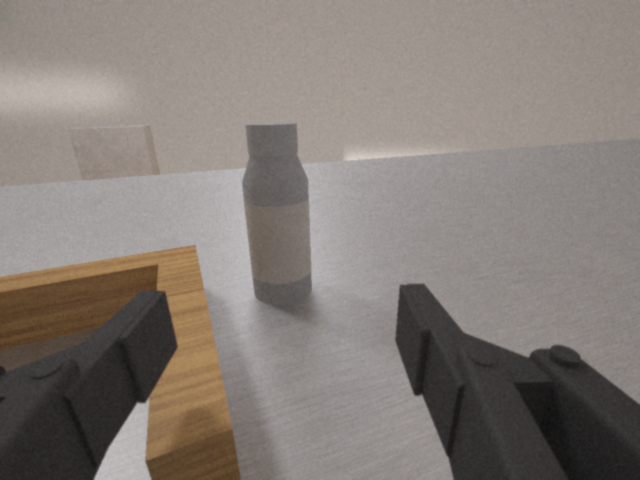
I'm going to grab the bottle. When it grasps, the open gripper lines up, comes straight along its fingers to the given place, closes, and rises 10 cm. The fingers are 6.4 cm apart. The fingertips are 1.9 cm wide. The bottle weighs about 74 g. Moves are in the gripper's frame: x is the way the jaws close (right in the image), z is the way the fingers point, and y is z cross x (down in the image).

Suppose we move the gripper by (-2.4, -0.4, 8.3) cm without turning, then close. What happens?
The fingers miss it, and close on air.

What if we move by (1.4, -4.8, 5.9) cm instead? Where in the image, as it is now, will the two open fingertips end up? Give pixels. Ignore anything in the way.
(244, 129) and (403, 126)

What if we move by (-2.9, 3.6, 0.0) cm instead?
(103, 413) and (299, 407)

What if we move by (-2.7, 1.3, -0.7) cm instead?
(75, 375) and (304, 369)

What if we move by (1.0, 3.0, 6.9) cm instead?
(257, 286) and (380, 283)

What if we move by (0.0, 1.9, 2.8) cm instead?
(211, 316) and (376, 312)

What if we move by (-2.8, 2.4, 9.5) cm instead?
(199, 256) and (308, 254)

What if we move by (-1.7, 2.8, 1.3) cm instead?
(154, 363) and (335, 358)

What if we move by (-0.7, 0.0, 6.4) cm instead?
(213, 237) and (350, 234)
